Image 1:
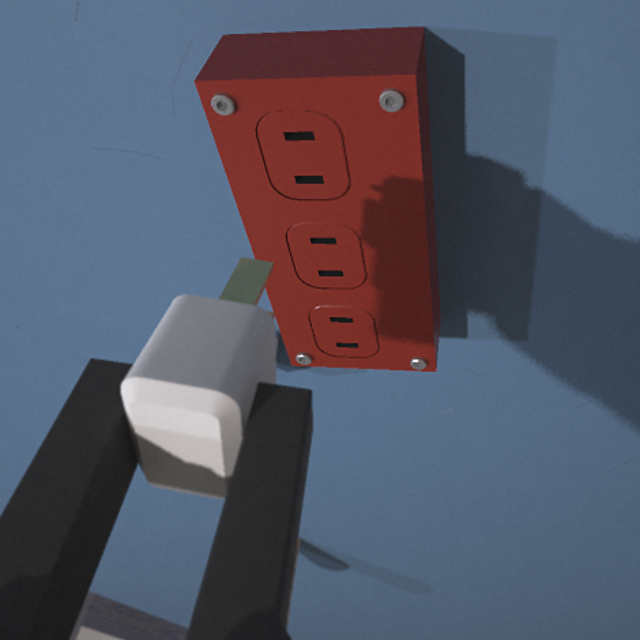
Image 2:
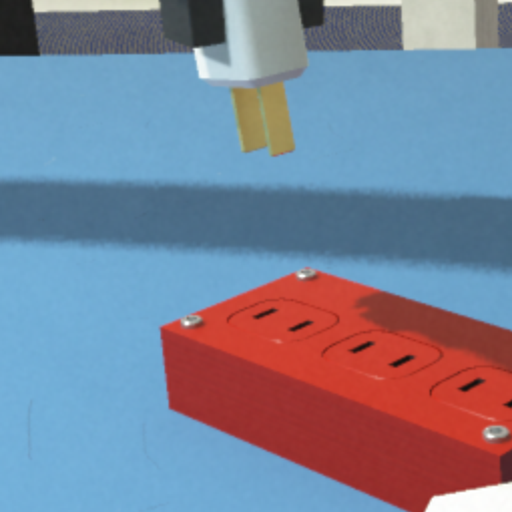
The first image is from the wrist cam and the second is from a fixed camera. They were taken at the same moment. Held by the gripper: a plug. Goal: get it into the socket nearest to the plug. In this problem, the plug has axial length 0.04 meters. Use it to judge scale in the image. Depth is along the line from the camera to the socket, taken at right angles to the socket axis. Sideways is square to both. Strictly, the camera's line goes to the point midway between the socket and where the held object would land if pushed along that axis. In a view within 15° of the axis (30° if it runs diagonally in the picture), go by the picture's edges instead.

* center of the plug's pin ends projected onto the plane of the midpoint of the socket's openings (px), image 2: [282, 319]

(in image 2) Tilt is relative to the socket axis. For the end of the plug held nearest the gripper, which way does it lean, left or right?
left

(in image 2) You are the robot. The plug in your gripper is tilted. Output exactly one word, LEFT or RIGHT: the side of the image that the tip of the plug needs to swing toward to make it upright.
LEFT
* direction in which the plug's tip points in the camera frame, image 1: [0.14, -0.62, 0.77]
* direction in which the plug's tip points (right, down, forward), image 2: [0.15, 0.95, 0.27]

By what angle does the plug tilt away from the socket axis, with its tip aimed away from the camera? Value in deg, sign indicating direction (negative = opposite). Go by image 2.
-6.3

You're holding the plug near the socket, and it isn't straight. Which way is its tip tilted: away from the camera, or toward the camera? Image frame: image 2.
toward
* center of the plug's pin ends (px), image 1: [258, 287]

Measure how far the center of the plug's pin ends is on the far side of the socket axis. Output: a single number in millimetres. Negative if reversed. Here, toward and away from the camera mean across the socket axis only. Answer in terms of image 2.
0
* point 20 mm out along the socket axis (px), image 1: [285, 212]
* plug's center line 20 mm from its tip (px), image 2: [252, 67]
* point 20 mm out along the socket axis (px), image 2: [276, 242]
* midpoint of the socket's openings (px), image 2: [283, 319]
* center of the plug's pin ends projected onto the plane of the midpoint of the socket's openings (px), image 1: [304, 157]
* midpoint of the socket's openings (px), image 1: [304, 158]
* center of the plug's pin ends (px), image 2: [268, 151]

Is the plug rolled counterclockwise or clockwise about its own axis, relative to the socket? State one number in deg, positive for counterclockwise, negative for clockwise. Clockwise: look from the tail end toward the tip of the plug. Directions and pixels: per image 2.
-10.3

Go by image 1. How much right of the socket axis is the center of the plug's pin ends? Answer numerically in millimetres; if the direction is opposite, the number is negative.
0
